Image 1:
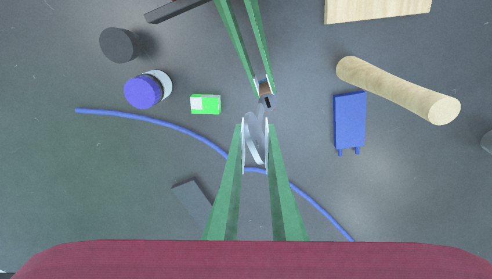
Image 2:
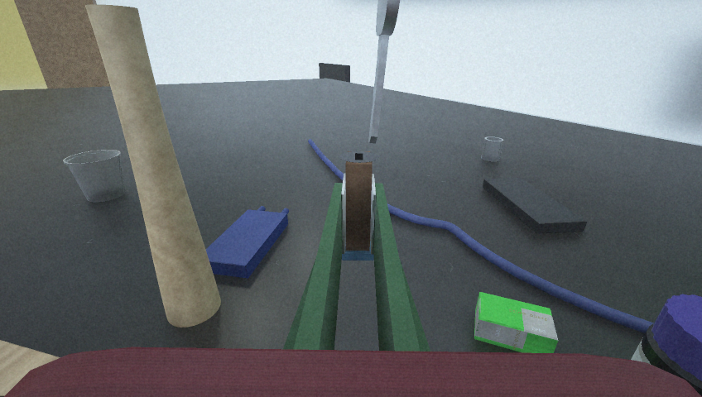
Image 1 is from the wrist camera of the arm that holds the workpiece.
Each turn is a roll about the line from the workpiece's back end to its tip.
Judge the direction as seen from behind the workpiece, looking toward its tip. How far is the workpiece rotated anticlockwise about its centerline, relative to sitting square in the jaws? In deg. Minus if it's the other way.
23
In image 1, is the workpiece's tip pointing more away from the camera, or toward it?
away
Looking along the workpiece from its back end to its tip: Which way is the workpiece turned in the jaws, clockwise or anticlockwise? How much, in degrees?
23° anticlockwise
